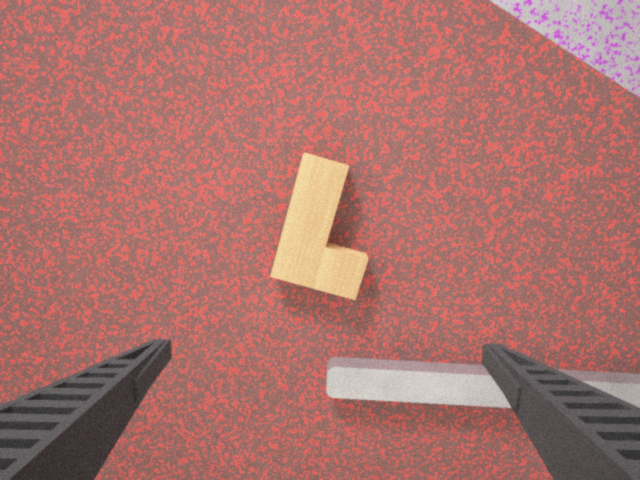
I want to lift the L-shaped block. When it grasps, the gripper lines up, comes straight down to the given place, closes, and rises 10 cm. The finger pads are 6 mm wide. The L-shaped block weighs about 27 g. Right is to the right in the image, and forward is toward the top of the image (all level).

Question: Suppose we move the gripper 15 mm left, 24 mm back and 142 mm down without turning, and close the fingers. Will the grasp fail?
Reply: Yes.

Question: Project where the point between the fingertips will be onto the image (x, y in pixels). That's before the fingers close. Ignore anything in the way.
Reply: (303, 281)

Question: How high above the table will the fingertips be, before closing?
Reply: 5 mm
